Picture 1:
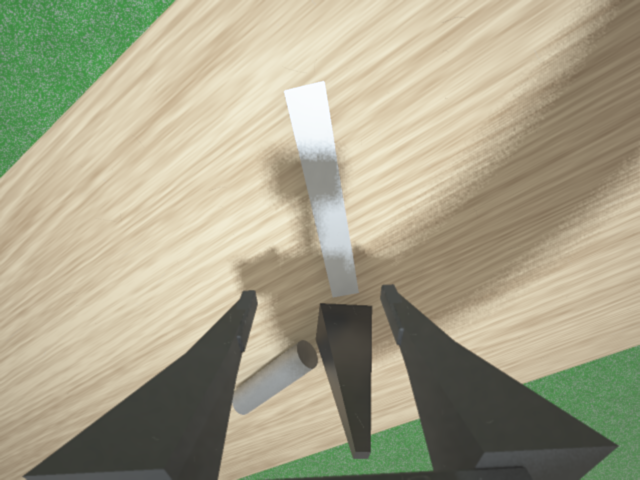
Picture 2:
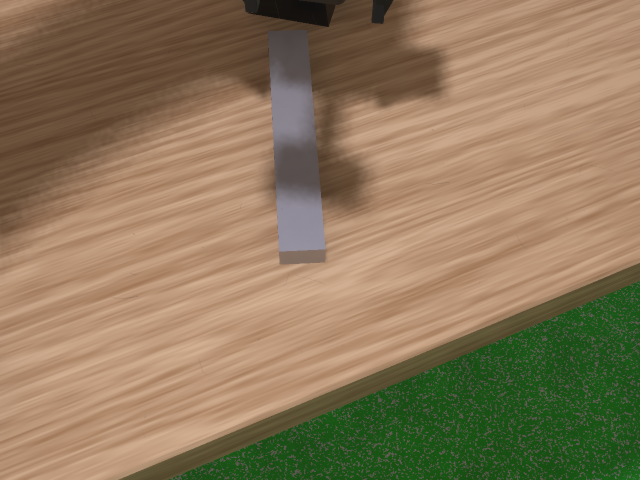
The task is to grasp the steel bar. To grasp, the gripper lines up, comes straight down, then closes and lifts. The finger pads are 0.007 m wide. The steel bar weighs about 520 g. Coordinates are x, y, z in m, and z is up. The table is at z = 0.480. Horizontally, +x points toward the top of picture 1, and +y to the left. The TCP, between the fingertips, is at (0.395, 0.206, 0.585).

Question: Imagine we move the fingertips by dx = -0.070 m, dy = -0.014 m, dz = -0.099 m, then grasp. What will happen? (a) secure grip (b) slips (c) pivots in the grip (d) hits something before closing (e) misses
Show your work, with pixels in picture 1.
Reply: Open fingertips: (299, 283) and (361, 281)
Their height above the table: 0.007 m
Way in: clear.
The fingers overlap it by 0.007 m from their tips.
Width at the pads: 0.027 m
Once gripped, the pads press on it about 5° from head-on.
Weight: about 520 g
Center of mass: (328, 209), 0.079 m horizontally from the middle of where it's gripped
That's more twist than the pads can resist.
Answer: c

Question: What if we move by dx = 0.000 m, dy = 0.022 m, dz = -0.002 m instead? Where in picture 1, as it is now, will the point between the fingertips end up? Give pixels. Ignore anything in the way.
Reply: (276, 292)

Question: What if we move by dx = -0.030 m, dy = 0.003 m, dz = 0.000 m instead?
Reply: (313, 335)

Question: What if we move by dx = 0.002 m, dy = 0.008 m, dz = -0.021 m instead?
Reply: (303, 267)
